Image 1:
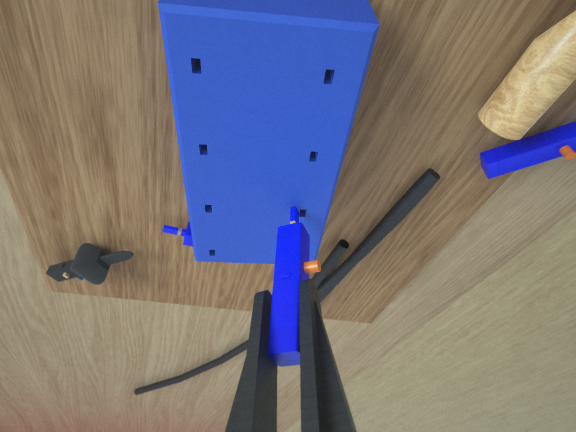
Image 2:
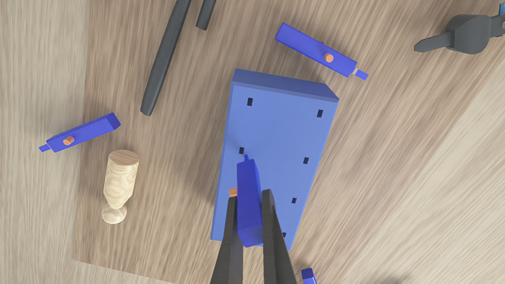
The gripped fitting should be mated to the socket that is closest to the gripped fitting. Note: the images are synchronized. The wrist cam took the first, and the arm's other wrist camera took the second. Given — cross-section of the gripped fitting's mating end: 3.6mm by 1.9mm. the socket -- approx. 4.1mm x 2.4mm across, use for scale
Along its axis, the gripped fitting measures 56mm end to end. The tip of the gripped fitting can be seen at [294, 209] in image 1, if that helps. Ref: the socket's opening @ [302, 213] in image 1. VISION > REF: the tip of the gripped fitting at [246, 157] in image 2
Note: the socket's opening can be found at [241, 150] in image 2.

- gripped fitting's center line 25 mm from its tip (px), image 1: [292, 265]
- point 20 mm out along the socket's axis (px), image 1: [305, 256]
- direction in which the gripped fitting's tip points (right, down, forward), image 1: [0.05, -0.74, 0.67]
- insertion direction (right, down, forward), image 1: [-0.03, -0.75, 0.67]
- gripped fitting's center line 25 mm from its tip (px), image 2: [249, 184]
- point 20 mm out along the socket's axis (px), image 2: [239, 170]
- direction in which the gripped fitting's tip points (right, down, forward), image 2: [-0.06, -0.45, 0.89]
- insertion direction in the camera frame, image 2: [0.01, -0.45, 0.89]
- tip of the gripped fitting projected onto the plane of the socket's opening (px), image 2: [246, 156]
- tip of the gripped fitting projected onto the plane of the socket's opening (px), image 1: [294, 207]

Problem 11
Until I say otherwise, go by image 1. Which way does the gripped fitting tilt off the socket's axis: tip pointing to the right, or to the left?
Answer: right

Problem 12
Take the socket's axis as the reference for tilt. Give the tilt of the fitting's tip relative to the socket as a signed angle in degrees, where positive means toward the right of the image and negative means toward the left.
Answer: +4°

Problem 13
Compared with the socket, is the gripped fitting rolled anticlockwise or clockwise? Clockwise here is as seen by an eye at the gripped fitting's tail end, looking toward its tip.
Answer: anticlockwise

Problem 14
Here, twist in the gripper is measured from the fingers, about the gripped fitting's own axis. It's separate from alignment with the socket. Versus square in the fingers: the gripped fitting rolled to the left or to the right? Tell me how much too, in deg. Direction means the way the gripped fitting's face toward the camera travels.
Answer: Unclear from this view: somewhere between 7° left and 29° right. A closer look or another angle would help.

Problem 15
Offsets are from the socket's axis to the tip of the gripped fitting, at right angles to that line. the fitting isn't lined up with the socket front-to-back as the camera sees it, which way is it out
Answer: forward, toward the camera

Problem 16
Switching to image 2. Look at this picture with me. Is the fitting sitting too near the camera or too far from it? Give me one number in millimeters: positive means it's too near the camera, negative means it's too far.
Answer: -3 mm

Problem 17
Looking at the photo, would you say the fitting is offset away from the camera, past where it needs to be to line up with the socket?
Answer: Yes

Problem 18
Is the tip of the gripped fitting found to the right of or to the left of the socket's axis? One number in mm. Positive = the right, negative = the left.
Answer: 3

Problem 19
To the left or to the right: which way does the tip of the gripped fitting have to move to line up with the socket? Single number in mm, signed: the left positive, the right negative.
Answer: 3
